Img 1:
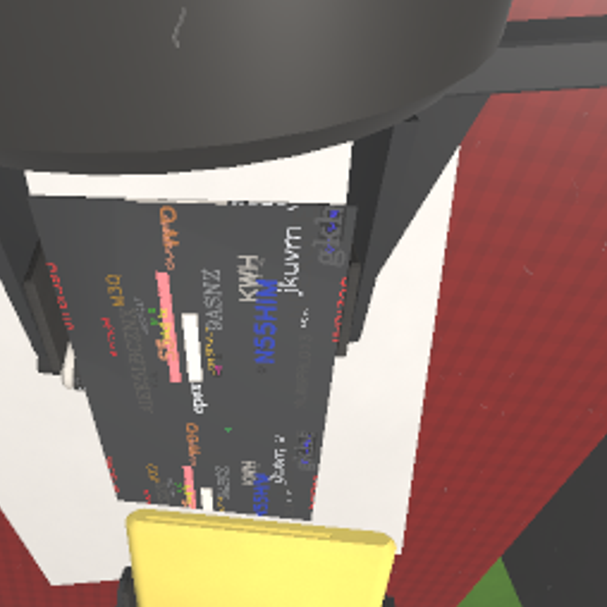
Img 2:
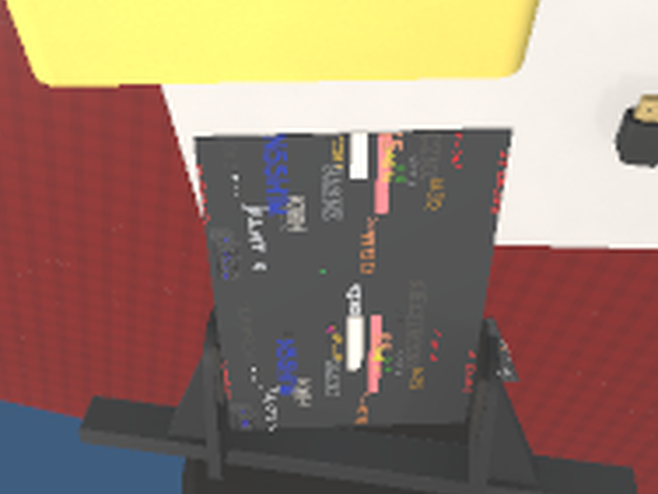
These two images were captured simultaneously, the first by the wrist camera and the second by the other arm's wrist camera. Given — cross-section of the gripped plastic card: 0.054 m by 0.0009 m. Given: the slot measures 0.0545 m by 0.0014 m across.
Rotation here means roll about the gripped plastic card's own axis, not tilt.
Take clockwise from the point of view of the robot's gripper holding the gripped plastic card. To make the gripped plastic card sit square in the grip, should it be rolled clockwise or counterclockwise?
Counterclockwise
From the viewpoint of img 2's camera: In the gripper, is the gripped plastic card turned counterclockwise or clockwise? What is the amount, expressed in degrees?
Counterclockwise, 10 deg
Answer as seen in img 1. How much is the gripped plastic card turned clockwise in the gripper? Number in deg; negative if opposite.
10
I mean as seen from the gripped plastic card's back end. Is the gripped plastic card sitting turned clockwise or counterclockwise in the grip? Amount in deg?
Clockwise, 10 deg
